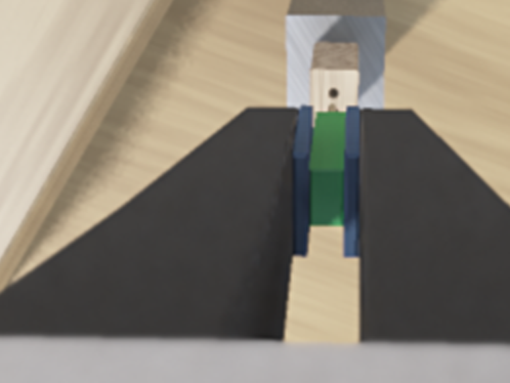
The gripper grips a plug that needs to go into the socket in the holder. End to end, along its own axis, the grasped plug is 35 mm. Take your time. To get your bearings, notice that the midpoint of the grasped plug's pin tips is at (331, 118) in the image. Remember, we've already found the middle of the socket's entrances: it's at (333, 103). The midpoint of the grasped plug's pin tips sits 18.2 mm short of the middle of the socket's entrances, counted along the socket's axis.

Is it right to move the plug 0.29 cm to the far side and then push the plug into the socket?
Yes. It's already straight, so go ahead.
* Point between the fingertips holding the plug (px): (329, 151)
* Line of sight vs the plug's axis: 17°
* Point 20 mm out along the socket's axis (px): (331, 139)
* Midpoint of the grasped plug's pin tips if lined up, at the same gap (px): (331, 135)
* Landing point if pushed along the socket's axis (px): (334, 87)
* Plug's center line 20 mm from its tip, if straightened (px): (329, 160)
